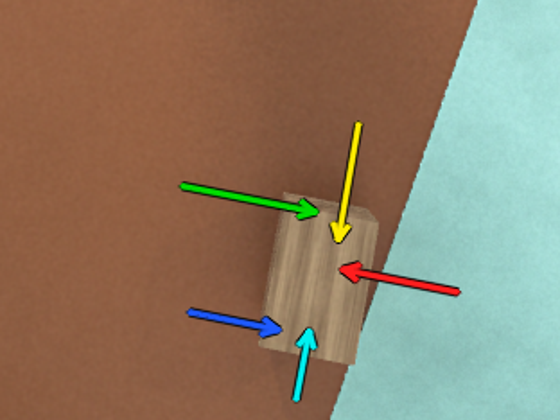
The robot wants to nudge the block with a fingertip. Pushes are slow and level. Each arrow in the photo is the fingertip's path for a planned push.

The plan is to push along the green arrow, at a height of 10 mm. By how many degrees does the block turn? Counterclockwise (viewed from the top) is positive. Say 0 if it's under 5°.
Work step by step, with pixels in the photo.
The push goes from (182, 186) to (314, 211).
In the photo, it goes mostly right.
The center of mass is at (316, 272). Projected to the push's height, it's at (315, 267).
The push's line passes above the center of mass.
Pushing right, above the center of mass, turns it clockwise.
Answer: -32
